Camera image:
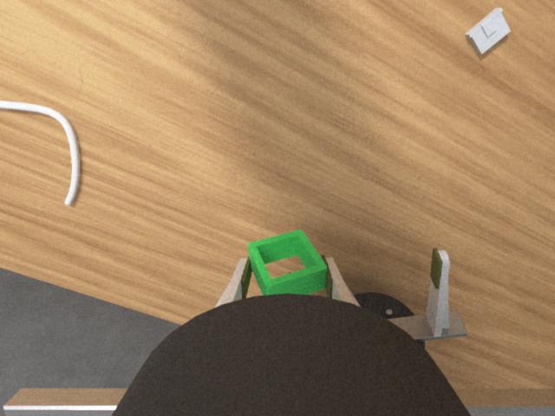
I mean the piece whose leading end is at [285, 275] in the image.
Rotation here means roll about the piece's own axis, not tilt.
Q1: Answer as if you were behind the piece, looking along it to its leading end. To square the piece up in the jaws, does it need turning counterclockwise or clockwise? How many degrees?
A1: clockwise, 21 degrees
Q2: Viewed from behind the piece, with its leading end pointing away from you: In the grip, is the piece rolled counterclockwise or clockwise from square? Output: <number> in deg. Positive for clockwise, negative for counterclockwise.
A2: -21
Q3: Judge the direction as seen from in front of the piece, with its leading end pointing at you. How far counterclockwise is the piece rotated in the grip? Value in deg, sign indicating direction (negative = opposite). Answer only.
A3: -21
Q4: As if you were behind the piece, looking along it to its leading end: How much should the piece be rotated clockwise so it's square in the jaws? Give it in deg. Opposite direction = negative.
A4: +21
